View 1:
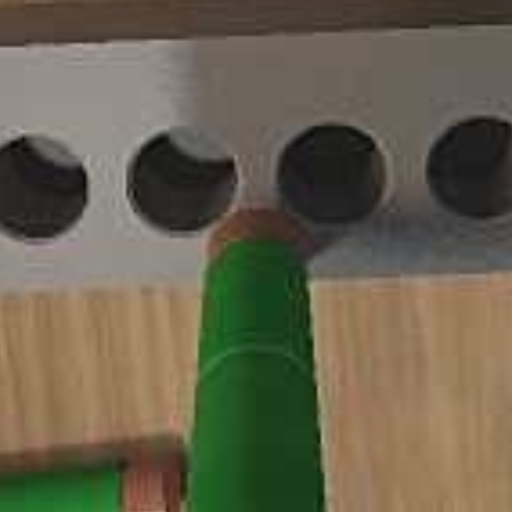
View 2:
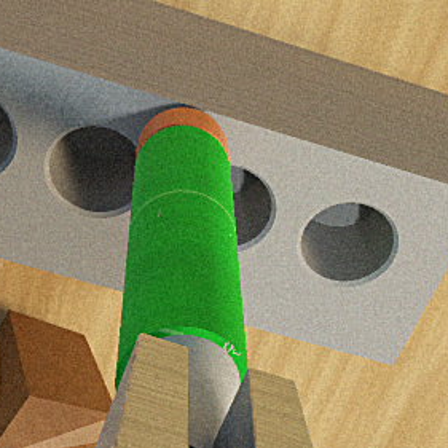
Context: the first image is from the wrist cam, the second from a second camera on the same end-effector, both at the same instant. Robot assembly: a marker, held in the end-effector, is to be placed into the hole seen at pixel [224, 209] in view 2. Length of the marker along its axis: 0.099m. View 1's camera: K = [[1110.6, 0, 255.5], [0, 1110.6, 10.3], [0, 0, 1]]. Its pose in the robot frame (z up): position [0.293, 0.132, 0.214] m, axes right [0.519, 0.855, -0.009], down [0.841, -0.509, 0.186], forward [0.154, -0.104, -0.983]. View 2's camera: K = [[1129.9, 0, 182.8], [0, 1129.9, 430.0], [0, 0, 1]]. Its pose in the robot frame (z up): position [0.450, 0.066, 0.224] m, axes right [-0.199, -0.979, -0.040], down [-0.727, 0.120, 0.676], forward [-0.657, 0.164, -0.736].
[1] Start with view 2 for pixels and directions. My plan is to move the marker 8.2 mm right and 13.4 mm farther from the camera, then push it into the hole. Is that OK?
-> No. Swing the marker's rear end 2° left and 8° farther from the camera, pivoting on its leading end. Then make that move, and slide it straight in.
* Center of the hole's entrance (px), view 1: (184, 183)
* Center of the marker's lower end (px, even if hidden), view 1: (256, 249)
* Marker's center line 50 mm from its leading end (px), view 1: (256, 466)
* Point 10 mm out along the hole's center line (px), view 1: (179, 204)
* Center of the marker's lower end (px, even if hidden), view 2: (182, 150)
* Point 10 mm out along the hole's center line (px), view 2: (223, 239)
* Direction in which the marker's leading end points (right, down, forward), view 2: [0.00, -0.57, 0.82]
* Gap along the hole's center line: 3.0 mm
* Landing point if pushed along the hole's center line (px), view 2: (183, 142)
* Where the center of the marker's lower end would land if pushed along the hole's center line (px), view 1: (256, 242)
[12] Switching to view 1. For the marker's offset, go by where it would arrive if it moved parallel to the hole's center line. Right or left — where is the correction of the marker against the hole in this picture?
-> Left
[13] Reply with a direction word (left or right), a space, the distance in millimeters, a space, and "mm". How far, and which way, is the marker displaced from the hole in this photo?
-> right 13.0 mm
